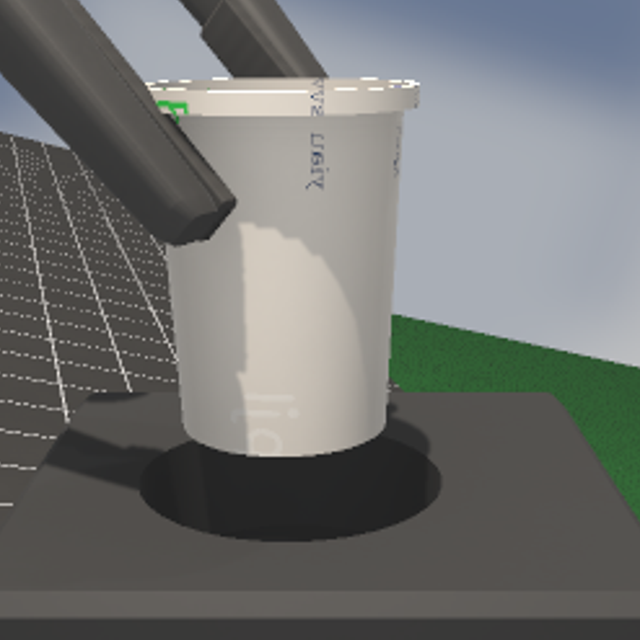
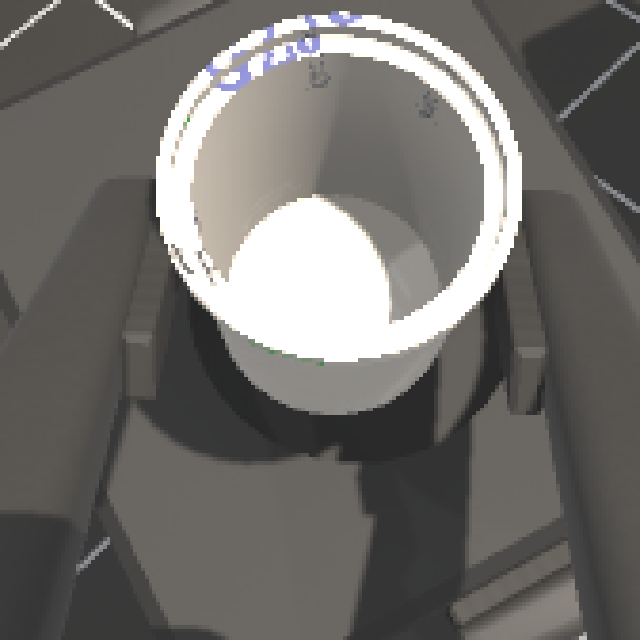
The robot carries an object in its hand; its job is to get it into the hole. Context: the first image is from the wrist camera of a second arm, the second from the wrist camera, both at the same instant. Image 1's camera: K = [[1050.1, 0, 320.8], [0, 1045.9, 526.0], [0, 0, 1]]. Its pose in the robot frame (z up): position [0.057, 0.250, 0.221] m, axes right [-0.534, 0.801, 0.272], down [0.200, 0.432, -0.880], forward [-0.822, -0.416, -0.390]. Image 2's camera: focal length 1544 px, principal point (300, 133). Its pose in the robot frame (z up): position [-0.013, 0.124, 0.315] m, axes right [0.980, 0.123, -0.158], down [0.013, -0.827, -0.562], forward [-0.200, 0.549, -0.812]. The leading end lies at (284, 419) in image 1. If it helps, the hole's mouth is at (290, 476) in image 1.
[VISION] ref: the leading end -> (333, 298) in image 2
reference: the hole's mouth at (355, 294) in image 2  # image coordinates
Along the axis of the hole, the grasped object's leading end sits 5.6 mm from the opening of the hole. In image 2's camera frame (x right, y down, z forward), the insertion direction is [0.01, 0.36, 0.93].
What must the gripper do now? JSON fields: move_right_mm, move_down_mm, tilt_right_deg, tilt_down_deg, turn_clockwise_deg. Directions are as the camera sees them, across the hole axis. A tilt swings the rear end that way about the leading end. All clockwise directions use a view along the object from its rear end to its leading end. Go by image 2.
{"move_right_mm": 2.2, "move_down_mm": -1.9, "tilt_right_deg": 0, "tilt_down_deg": 0, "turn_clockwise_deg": 0}
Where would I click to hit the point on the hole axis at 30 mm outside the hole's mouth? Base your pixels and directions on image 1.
(287, 196)
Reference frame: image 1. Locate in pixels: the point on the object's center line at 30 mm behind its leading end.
(279, 134)
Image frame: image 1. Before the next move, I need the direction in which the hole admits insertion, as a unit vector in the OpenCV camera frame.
[0.00, 0.90, 0.43]
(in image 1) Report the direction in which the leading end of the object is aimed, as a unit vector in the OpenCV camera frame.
[0.00, 0.90, 0.43]
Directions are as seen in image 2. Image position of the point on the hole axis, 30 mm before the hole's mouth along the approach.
(362, 197)
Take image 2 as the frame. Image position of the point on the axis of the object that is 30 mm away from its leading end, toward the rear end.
(337, 199)
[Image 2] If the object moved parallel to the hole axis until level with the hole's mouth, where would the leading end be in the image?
(333, 313)
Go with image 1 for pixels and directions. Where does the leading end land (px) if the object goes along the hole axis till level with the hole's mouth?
(285, 466)
